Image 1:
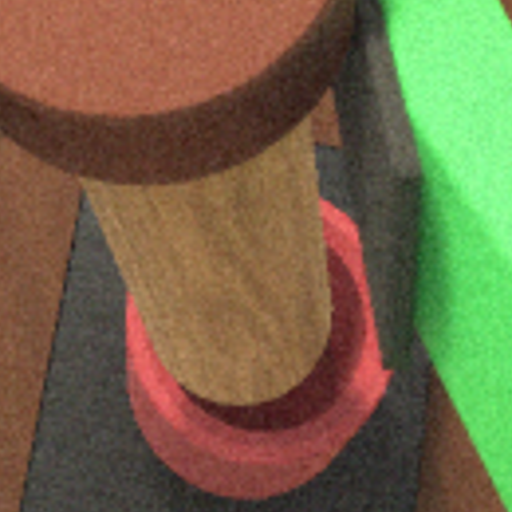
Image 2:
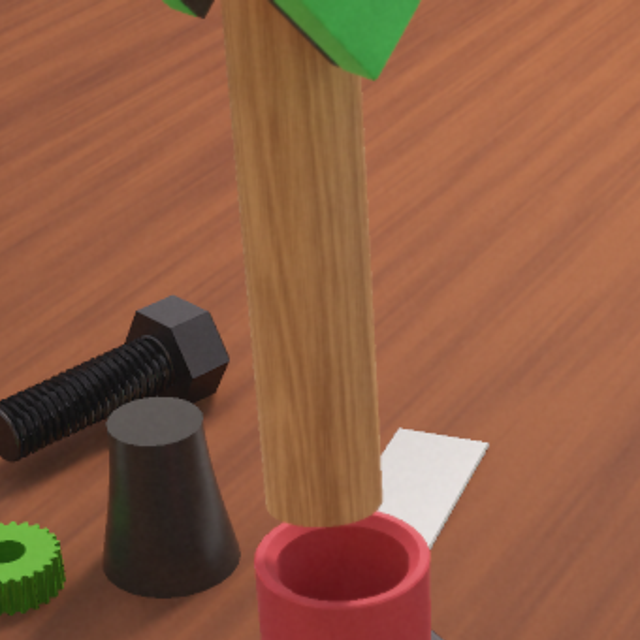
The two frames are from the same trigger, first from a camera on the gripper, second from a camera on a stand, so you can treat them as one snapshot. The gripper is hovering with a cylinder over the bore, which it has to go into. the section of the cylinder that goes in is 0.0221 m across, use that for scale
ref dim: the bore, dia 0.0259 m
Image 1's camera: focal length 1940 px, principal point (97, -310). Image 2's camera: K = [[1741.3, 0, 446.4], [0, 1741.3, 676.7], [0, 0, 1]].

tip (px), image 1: (238, 308)
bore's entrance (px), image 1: (262, 319)
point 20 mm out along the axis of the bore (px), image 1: (273, 289)
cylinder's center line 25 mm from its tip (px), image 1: (221, 246)
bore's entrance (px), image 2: (342, 555)
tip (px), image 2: (324, 501)
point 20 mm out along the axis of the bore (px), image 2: (337, 465)
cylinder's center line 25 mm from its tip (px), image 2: (315, 375)
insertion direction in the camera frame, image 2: [0.00, 0.78, 0.63]
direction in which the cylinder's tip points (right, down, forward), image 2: [0.03, 0.86, 0.51]
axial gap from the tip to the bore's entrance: 11 mm
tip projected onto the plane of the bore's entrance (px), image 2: (327, 549)
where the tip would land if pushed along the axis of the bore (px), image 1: (234, 323)
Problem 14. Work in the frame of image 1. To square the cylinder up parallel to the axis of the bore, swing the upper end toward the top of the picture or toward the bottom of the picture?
down
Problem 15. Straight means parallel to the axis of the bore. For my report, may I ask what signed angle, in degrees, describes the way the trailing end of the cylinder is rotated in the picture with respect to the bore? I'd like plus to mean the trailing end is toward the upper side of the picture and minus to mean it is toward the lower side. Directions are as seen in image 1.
+5.0°
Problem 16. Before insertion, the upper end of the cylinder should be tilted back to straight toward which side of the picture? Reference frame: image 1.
Right
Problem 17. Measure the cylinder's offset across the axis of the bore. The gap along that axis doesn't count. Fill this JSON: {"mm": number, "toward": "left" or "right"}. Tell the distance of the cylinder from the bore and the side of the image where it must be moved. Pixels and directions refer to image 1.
{"mm": 4, "toward": "right"}
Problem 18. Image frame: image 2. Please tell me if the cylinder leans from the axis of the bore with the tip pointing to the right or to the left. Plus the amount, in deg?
0.9° right
